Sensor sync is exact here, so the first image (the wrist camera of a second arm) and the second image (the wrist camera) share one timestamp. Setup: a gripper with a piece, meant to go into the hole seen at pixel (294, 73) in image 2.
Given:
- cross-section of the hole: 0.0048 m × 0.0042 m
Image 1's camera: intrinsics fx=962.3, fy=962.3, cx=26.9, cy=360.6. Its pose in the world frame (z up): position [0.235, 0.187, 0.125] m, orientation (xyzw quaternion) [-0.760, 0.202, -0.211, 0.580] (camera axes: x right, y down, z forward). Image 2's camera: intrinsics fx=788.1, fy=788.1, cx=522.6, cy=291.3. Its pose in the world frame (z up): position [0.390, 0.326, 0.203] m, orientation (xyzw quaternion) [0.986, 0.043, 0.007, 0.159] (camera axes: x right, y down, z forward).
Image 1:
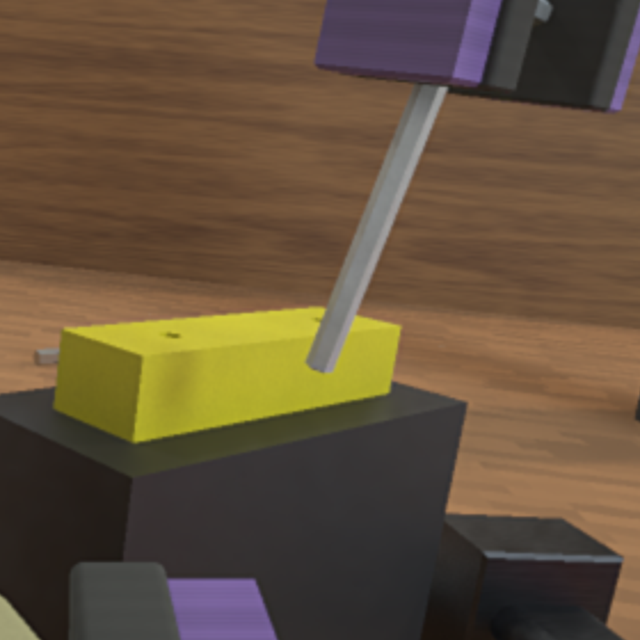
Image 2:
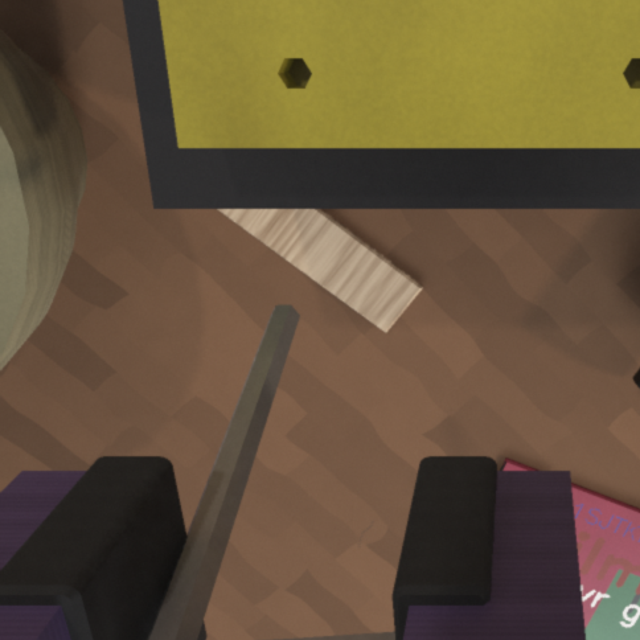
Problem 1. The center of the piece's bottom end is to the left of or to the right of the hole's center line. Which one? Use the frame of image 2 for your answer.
Left
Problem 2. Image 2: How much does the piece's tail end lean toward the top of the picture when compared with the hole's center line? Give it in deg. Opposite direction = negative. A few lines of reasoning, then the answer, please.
Leading end at [285, 315]
50 mm back along its center line: [192, 581]
If it were straight, that would be at [128, 503]
The difference has a component of 86.3 px toward the bottom of the picture
At about 9.23 px/mm, that's 86.3 / 9.23 = 9.3 mm
Its tail end leans asin(9.3 / 50) = 11° that way, so its leading end points toward the top of the picture
Answer: -11
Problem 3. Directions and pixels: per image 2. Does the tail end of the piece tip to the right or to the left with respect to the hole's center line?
Right
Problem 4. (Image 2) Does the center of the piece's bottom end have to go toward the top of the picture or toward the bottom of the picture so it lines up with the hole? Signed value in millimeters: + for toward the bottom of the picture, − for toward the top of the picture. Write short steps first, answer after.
Leading end at [285, 315], hole at [294, 73]
Gap along the axis ≈ 2.7 mm
Pushed straight in, it lands at [290, 309]
Its miss has a component of 236.1 px toward the bottom of the picture
Scale that way ≈ 6.73 px/mm
Offset = 236.1 / 6.73 = 35.1 mm
Answer: -35.1
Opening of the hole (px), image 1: [170, 335]
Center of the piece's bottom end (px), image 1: [318, 368]
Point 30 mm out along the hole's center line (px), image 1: [190, 174]
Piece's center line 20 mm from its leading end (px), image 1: [365, 249]
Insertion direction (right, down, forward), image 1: [-0.09, 0.97, 0.24]
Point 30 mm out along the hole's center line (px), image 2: [215, 88]
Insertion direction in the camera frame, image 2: [0.00, -0.31, 0.95]
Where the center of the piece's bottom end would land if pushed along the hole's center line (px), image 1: [315, 384]
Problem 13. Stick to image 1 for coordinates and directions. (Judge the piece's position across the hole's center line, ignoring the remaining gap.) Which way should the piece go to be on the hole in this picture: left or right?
left
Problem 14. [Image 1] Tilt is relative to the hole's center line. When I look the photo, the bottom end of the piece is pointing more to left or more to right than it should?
left
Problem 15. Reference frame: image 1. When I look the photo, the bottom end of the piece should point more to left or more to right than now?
right
